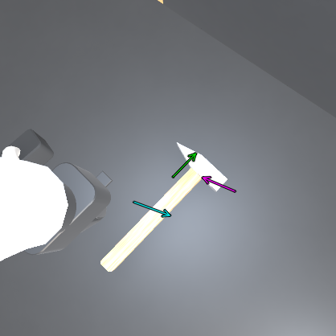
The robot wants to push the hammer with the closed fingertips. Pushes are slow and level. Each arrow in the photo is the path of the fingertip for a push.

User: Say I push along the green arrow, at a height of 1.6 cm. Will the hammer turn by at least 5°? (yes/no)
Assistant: yes
